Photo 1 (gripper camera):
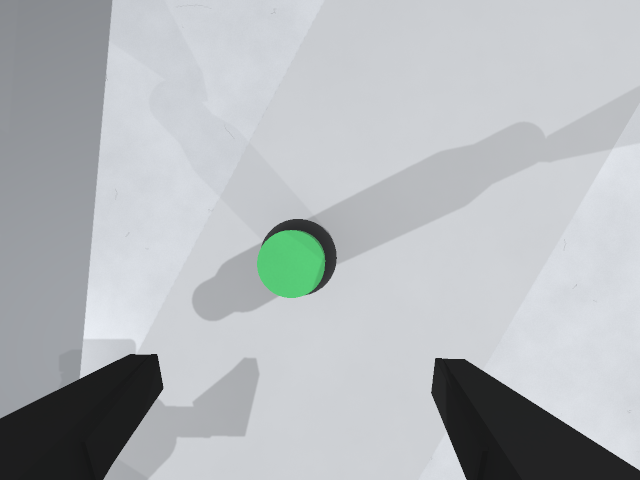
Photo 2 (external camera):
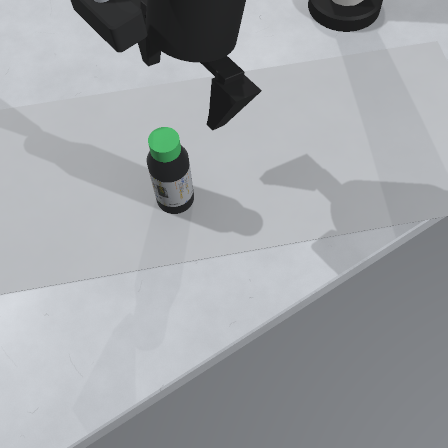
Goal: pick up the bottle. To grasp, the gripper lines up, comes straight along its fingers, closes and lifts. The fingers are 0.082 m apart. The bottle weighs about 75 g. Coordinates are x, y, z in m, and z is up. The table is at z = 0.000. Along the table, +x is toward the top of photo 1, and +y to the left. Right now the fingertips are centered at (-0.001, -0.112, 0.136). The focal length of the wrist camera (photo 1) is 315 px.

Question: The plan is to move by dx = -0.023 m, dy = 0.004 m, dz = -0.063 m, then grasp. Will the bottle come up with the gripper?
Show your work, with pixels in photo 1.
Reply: Open fingertips: (219, 360) and (382, 362)
Their height above the table: 0.074 m
Way in: clear.
Between the pads: nothing. They close 0.034 m to the side of it.
Answer: No

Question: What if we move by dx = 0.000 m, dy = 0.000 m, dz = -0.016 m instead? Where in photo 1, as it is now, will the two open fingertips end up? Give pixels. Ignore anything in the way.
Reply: (184, 351) and (417, 354)
